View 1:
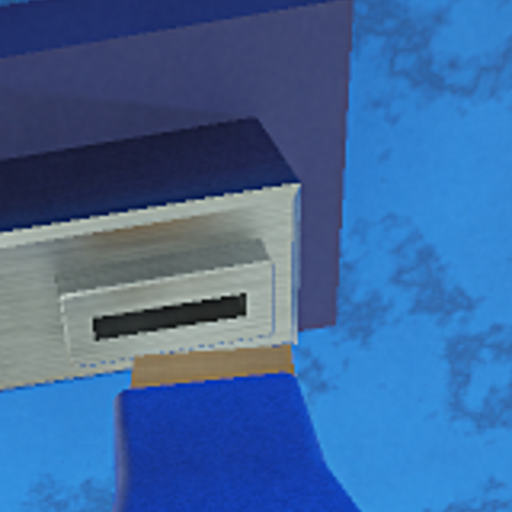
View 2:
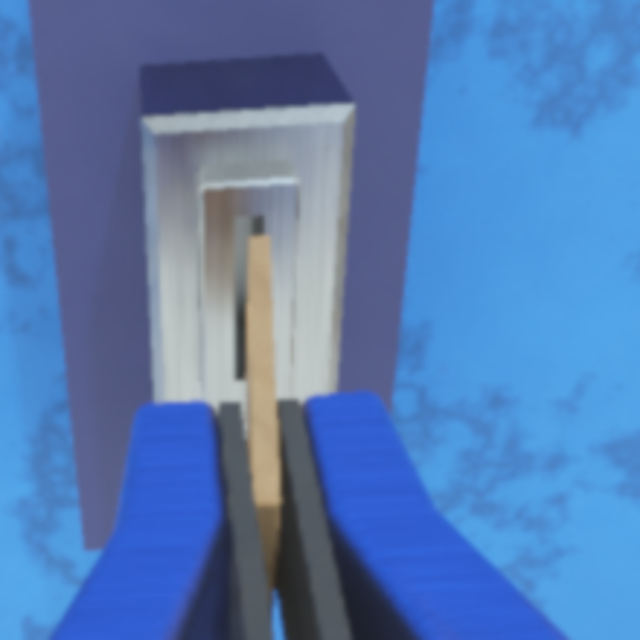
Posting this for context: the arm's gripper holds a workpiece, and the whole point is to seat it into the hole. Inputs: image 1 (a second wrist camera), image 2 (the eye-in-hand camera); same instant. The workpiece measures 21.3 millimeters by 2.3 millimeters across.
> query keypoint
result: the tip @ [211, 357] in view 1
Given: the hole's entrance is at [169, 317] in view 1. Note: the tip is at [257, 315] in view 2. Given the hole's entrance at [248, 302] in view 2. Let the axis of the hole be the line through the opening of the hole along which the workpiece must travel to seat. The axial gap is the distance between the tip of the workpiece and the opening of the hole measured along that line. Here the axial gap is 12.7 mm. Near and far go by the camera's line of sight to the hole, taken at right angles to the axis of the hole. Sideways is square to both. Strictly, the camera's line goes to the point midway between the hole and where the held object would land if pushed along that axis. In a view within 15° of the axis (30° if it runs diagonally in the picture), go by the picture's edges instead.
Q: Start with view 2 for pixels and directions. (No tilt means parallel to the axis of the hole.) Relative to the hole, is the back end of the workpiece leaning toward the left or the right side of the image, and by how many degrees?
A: Toward the left side, 6.6 degrees
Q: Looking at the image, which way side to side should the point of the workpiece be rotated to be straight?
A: Left
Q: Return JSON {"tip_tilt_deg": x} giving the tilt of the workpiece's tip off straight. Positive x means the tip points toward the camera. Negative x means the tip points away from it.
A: {"tip_tilt_deg": 9.4}
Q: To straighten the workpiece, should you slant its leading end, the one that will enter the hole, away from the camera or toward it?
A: away
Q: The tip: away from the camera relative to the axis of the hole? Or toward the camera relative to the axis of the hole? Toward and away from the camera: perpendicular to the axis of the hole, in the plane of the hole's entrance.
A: Toward
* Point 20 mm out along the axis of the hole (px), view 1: [193, 391]
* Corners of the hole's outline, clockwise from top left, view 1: [91, 318], [245, 292], [246, 316], [94, 341]
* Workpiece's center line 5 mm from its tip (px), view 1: [211, 374]
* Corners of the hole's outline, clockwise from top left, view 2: [234, 217], [265, 215], [261, 379], [233, 381]
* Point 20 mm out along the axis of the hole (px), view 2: [263, 373]
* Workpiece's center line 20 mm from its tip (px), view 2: [259, 424]
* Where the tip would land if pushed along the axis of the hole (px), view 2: [248, 274]
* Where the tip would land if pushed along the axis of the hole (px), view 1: [195, 312]
